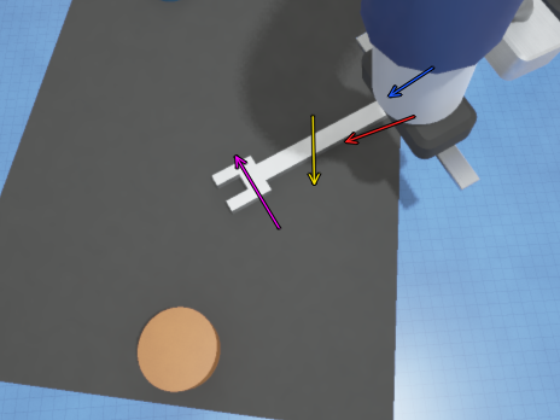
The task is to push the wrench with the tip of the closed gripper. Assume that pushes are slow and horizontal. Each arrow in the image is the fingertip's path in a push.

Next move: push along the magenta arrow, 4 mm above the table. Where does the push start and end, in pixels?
From (279, 227) to (236, 156)

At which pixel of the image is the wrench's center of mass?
(310, 147)

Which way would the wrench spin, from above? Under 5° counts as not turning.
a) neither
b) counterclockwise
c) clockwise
c
